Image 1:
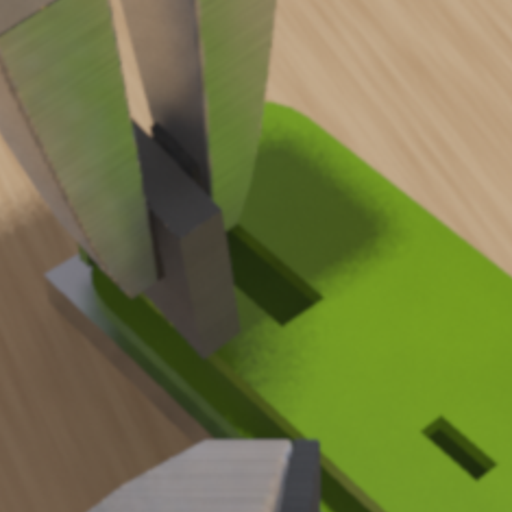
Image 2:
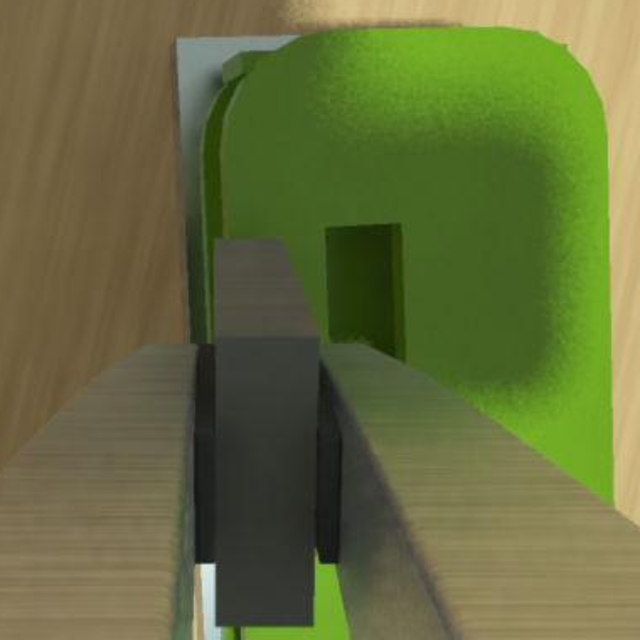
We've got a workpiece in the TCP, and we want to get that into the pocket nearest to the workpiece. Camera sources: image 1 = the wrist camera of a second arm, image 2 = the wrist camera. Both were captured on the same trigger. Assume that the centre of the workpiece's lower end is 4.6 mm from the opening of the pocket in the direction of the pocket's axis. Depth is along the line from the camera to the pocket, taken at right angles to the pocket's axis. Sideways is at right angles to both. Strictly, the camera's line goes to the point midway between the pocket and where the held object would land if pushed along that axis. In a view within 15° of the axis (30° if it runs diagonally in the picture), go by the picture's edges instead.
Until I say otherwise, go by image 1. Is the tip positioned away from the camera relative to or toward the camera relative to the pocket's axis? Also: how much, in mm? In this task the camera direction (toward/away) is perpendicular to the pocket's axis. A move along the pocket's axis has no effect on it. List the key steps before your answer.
Image 1: tip at (179, 298), pocket at (254, 269)
Image 2: tip at (247, 337), pocket at (367, 328)
Let g be the gap along the axis, d the offset away from image 1's camera, and s the offset to the right in image 1
s ≈ -14.3 mm
In image 1 it looks -5.0 mm out along the axis: 0.66 g + 0.75 d + 0.03 s = -5.0
In image 2 it looks 7.7 mm across the axis (down is positive): -0.99 d + 0.16 s = 7.7
Solving: g = 4.5 mm, d = -10.1 mm
=> Toward, 10.1 mm
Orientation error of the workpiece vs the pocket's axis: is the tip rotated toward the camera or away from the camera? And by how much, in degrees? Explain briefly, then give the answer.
If it were straight, the workpiece would be seen about 40° from end-on
It's seen about 29° from end-on
Its back end leans 40 - 29 = 11° toward the camera, so its tip points away from the camera
=> Away, 11°
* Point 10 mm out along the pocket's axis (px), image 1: (254, 234)
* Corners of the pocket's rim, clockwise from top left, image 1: (186, 242), (229, 215), (325, 298), (282, 327)
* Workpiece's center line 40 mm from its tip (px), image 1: (152, 180)
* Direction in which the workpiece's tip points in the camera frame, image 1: [-0.01, 0.50, 0.87]
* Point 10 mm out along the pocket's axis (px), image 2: (393, 341)
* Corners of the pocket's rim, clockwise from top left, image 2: (324, 227), (401, 222), (408, 427), (332, 434)
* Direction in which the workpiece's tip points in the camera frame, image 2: [0.00, -0.18, 0.98]
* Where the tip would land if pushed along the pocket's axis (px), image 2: (240, 331)
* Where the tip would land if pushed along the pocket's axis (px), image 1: (180, 314)
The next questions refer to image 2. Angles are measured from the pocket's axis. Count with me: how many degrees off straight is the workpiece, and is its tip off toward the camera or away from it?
4 degrees, away from the camera.
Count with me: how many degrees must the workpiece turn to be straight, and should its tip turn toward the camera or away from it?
4 degrees, toward the camera.
